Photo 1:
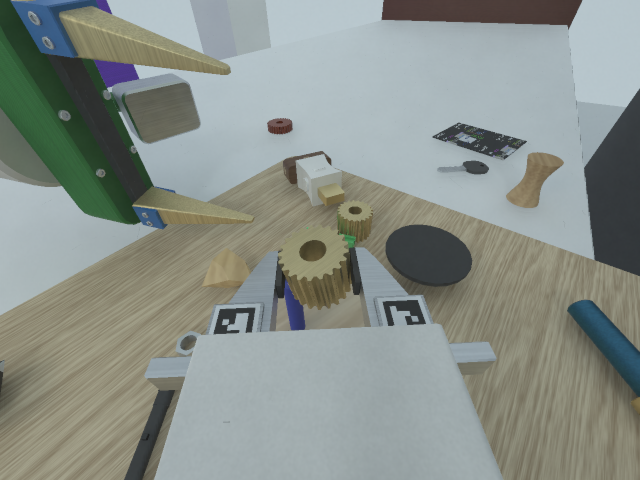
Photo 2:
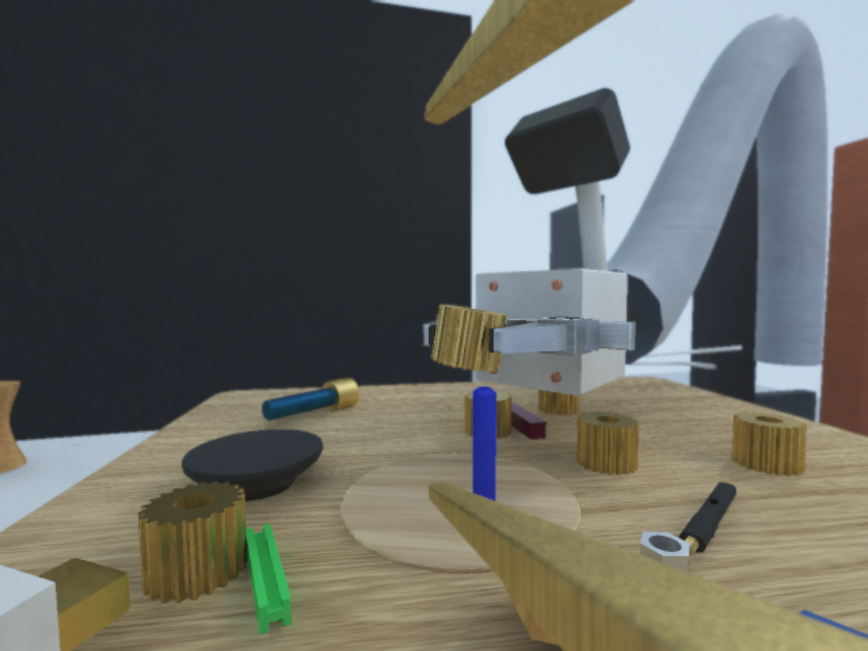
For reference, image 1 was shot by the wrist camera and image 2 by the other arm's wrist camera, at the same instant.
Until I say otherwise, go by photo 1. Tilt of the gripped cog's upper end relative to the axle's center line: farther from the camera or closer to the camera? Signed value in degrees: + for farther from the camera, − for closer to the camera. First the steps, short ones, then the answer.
If it were straight, the gripped cog would be seen about 38° from end-on
It's seen about 34° from end-on
Its upper end leans 38 - 34 = 4° closer to the camera, so its lower end points farther from the camera
Answer: -4
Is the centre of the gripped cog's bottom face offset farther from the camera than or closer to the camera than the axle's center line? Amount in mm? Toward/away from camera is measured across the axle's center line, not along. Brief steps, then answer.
Photo 1: lower end at [321, 281], axle at [290, 279]
Photo 2: lower end at [465, 363], axle at [484, 388]
Let g be the gap along the axis, d the offset away from photo 1's camera, and s the offset to the right in photo 1
s ≈ 14.0 mm
In photo 1 it looks -2.9 mm out along the axis: 0.63 g + 0.77 d - 0.06 s = -2.9
In photo 2 it looks 10.0 mm out along the axis: 0.98 g - 0.18 d + 0.11 s = 10.0
Solving: g = 7.1 mm, d = -8.5 mm
Answer: 8.5 mm closer
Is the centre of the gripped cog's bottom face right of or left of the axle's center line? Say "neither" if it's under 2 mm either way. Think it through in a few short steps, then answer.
Lower end at [321, 281], axle at [290, 279]
Gap along the axis ≈ 7.1 mm
Pushed straight on, it lands at [321, 291]
Its miss has a component of 29.6 px right
Scale that way ≈ 2.12 px/mm
Offset = 29.6 / 2.12 = 14.0 mm
Answer: Right
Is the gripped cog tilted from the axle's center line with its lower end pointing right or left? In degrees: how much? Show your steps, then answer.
Lower end at [321, 281]
20 mm back along its center line: [313, 253]
If it were straight, that would be at [320, 249]
The difference has a component of 7.2 px left
At about 2.53 px/mm, that's 7.2 / 2.53 = 2.8 mm
Its upper end leans asin(2.8 / 20) = 8° that way, so its lower end points right
Answer: 8° right
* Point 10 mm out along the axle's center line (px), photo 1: [288, 266]
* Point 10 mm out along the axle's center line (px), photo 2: [484, 361]
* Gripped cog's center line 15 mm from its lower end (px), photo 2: [471, 327]
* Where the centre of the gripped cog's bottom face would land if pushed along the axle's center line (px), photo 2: [465, 380]
